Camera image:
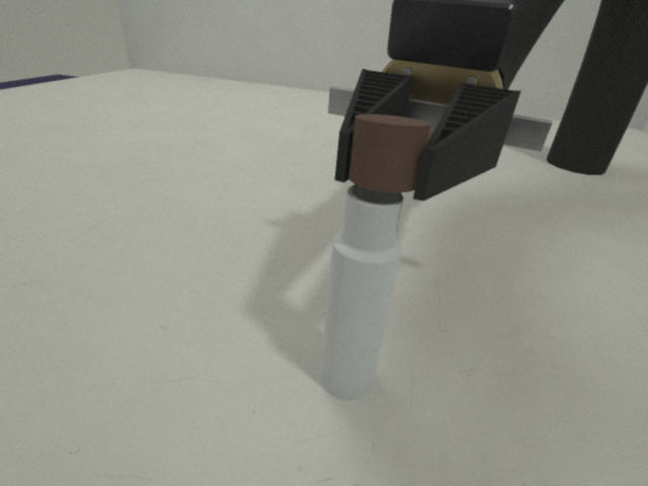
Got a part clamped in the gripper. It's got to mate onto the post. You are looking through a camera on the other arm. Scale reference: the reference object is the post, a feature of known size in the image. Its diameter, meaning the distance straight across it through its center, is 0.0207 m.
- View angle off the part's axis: 75 deg
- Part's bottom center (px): (383, 181)
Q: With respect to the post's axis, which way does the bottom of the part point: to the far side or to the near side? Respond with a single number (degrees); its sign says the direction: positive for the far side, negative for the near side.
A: -6
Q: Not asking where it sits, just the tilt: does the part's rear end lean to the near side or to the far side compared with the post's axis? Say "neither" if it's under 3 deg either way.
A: Far side
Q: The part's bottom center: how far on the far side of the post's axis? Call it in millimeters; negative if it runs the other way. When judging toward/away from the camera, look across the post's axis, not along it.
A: +1.4
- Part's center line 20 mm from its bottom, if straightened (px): (392, 125)
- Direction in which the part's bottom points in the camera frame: [-0.08, 0.90, 0.43]
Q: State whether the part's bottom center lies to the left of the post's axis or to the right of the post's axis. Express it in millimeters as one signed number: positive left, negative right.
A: -2.2
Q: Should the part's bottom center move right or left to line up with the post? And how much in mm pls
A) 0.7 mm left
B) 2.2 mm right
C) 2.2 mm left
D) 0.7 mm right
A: C
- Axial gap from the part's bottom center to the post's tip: 4.3 mm
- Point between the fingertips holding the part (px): (381, 166)
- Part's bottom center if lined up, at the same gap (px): (377, 182)
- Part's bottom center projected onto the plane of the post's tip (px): (381, 192)
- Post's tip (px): (375, 193)
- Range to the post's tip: 13.6 cm
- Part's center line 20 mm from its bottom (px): (392, 124)
